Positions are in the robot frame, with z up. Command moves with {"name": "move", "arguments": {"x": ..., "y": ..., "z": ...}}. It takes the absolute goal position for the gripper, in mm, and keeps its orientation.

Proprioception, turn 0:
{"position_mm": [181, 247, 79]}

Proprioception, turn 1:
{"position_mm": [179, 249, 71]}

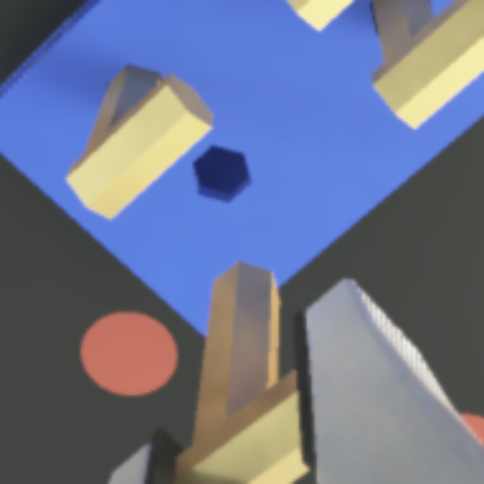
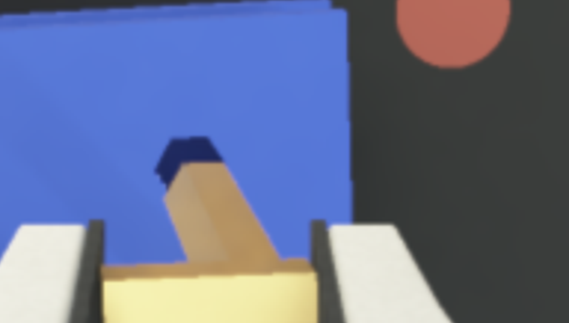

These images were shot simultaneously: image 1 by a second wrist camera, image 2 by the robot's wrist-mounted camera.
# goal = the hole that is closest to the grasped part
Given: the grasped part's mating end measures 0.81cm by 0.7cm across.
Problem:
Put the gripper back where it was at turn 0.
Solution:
{"name": "move", "arguments": {"x": 181, "y": 247, "z": 79}}
